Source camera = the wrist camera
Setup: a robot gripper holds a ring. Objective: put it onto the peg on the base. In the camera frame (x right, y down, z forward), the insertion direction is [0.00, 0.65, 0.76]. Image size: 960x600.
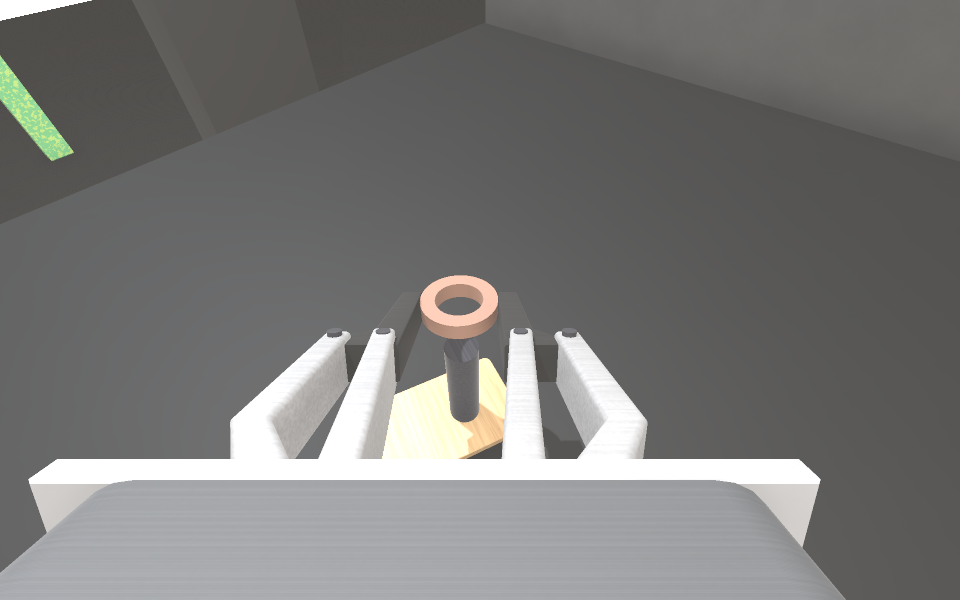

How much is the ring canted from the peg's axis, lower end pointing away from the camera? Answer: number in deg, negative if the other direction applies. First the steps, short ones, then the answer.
Lower end at (459, 312)
10 mm back along its center line: (458, 294)
If it were straight, that would be at (458, 296)
The difference has a component of 2.7 px away from the camera
At about 1.84 px/mm, that's 2.7 / 1.84 = 1.5 mm
Its top leans asin(1.5 / 10) = 9° that way, so its lower end points toward the camera
Answer: -9

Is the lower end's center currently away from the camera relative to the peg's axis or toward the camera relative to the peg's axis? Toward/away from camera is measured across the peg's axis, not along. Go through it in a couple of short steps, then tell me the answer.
Lower end at (459, 312), peg at (461, 347)
Gap along the axis ≈ 20.5 mm
Pushed straight on, it lands at (461, 340)
Its miss has a component of 6.7 px away from the camera
Scale that way ≈ 1.8 px/mm
Offset = 6.7 / 1.8 = 3.7 mm
Answer: Away

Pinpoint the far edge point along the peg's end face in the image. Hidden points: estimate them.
(460, 332)

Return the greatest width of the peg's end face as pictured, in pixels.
36 px

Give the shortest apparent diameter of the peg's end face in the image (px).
29 px

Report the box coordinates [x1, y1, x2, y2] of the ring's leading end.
[421, 288, 497, 339]

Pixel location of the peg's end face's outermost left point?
(443, 348)

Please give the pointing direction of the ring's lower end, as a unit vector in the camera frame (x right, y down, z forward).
[0.01, 0.76, 0.65]
